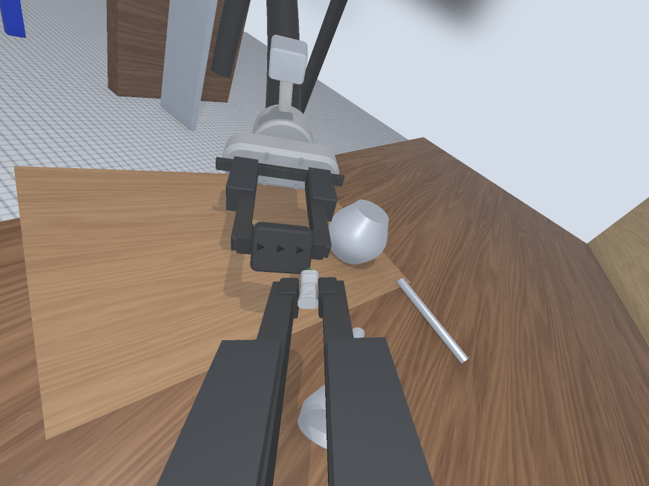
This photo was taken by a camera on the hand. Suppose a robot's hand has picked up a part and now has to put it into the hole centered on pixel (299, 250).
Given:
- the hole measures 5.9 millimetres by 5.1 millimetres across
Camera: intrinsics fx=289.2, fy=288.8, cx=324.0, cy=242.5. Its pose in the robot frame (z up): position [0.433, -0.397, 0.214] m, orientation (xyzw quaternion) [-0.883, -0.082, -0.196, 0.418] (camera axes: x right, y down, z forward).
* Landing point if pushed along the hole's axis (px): (305, 259)

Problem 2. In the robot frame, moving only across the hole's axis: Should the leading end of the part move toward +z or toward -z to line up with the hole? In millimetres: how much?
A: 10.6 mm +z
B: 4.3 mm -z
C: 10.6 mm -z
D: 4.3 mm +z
D

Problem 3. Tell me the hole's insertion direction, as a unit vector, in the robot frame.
[0.00, 0.92, -0.39]

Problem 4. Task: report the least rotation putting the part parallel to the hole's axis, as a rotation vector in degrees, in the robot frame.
[-6, 3, 7]
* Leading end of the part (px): (309, 270)

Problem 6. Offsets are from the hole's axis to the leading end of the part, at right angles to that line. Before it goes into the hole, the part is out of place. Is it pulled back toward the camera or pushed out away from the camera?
Pushed out

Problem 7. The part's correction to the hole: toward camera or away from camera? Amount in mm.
Toward camera, 7.9 mm.

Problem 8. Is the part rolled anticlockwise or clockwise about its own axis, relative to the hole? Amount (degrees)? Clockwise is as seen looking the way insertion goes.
Can't tell exactly from this view: probably between 16° clockwise and 18° anticlockwise. I'd look again from closer, or from another side.
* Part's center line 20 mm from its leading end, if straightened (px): (314, 284)

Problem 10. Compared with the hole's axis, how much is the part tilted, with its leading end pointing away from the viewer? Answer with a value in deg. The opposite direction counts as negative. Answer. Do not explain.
-1
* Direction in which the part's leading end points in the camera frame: [-0.02, -0.37, 0.93]
